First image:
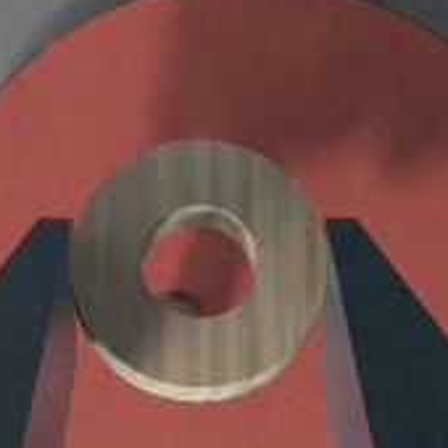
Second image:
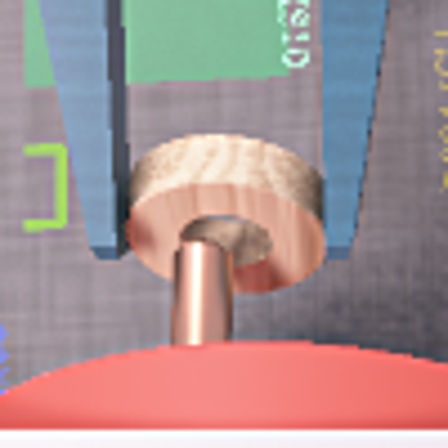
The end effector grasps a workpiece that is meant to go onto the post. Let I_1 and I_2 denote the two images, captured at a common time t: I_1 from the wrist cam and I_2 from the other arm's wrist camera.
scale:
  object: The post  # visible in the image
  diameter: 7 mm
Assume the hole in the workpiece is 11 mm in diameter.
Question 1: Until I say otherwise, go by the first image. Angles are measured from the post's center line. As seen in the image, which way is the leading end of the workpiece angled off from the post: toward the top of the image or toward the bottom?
bottom
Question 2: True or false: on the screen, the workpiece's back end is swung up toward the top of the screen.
True
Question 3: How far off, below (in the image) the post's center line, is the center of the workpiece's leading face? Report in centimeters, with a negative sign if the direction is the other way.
-0.36
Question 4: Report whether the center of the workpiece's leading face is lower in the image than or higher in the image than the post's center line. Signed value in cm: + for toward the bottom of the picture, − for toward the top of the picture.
-0.36
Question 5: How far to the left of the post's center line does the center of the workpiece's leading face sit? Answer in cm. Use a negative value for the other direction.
-0.22
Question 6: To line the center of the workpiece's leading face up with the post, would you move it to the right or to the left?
Left
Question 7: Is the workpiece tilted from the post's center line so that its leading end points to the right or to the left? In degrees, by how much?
2 degrees left
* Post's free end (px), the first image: (174, 322)
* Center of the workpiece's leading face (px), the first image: (197, 279)
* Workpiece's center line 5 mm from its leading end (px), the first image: (199, 265)
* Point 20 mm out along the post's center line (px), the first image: (170, 278)
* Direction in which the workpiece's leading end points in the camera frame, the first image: [-0.08, 0.27, 0.96]
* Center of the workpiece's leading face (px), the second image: (226, 240)
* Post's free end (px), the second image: (203, 247)
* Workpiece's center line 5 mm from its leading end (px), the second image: (229, 205)
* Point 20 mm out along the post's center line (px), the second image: (207, 97)
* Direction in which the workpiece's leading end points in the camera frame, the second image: [-0.02, 0.93, -0.36]
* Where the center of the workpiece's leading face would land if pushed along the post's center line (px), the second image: (225, 262)
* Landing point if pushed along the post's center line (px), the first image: (197, 285)
